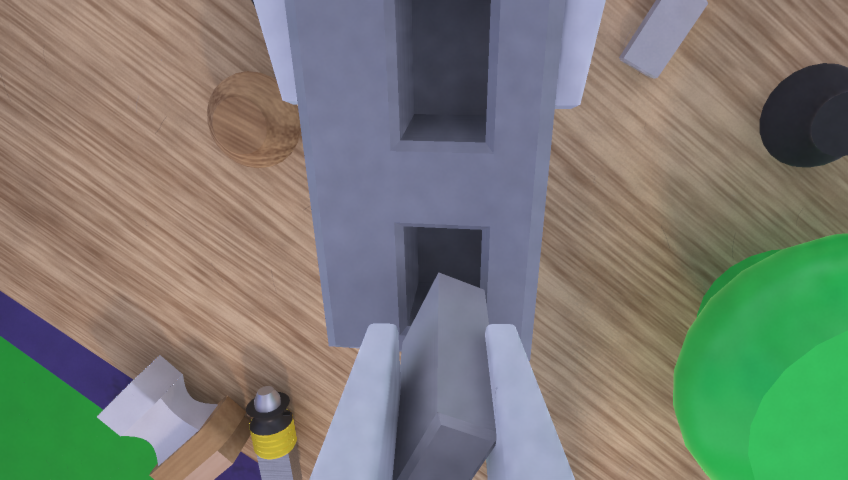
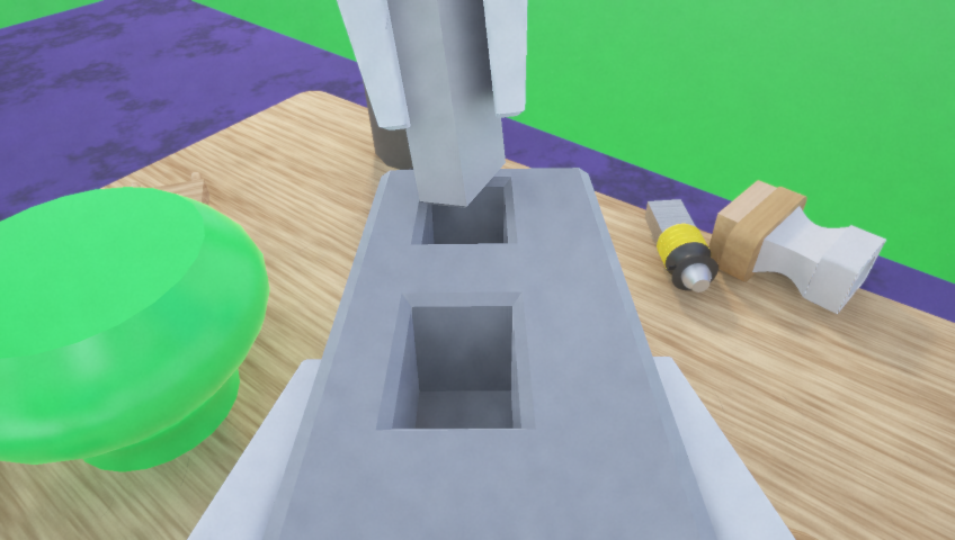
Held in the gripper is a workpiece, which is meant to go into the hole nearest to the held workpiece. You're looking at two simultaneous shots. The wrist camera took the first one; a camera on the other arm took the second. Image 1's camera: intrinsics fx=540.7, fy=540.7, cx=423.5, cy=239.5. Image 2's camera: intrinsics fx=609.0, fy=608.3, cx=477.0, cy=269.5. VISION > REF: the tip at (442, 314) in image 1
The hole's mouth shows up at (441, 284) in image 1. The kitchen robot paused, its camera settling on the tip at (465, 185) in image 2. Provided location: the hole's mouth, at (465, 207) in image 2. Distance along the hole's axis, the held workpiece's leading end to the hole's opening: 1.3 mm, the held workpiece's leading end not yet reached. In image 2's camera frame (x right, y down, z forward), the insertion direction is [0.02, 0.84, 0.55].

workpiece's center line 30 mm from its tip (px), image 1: (442, 462)
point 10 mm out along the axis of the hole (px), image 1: (435, 321)
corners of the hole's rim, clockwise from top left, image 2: (430, 180), (504, 179), (508, 239), (420, 239)
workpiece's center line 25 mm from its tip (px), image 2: (441, 23)
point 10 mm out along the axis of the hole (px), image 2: (464, 146)
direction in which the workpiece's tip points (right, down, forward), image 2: [0.12, 0.82, 0.56]
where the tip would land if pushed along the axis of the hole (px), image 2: (465, 193)
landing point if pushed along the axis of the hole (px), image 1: (443, 309)
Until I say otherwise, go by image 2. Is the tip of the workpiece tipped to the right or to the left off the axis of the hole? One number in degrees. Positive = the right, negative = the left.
6
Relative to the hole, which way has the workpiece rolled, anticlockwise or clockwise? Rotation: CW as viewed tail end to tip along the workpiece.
clockwise
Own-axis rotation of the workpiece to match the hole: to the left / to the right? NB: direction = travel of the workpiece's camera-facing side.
right
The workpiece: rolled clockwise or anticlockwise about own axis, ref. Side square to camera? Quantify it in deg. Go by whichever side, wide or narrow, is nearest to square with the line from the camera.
clockwise, 29°
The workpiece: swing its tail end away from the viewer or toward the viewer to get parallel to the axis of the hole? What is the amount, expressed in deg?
away, 1°
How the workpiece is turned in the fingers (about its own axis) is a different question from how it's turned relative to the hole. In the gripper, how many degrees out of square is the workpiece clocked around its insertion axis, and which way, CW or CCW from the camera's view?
24° CW
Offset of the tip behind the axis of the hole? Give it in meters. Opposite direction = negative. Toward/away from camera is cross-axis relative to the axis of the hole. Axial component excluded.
0.0050
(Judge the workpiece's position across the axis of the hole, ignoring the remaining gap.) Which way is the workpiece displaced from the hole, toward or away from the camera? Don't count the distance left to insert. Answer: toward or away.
away
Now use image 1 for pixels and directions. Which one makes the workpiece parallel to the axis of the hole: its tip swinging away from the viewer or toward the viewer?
toward
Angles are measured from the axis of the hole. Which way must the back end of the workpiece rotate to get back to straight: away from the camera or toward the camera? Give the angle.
Away from the camera, 2°
